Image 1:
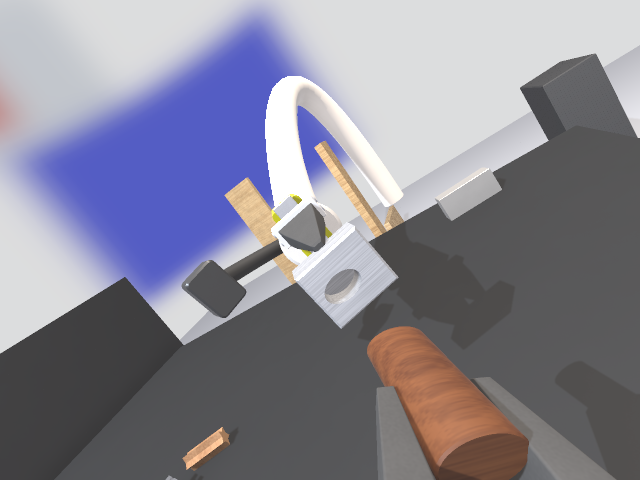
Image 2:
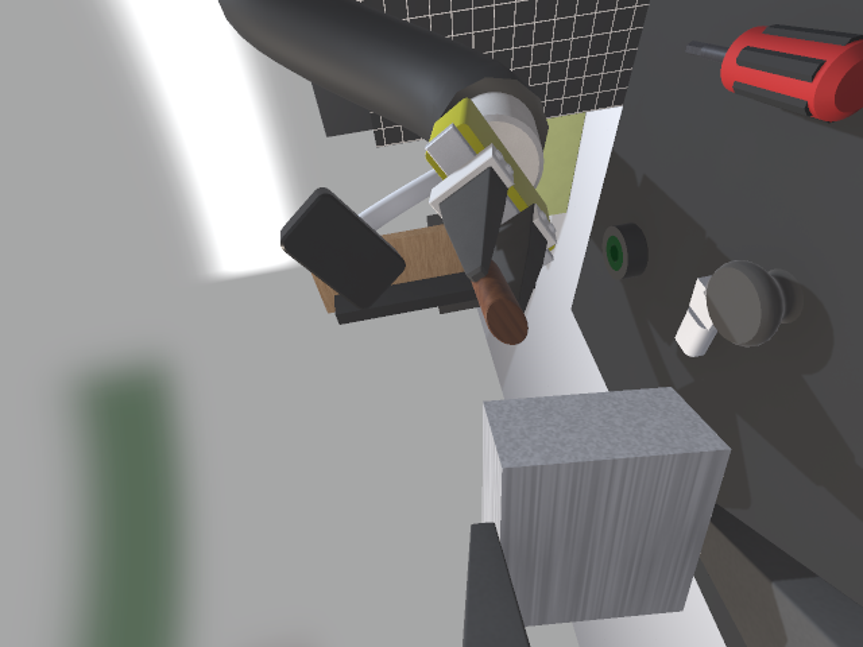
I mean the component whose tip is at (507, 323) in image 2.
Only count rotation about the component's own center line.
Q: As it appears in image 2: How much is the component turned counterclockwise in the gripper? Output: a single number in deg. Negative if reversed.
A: -6

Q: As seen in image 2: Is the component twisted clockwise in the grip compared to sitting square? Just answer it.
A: Yes

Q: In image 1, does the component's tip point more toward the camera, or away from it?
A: Away

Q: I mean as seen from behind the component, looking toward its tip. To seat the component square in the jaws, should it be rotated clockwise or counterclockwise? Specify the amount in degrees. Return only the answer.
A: Clockwise, 6°

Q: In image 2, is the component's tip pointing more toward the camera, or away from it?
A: Toward

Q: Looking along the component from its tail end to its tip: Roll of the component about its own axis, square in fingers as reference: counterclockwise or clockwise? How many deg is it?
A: Counterclockwise, 6°
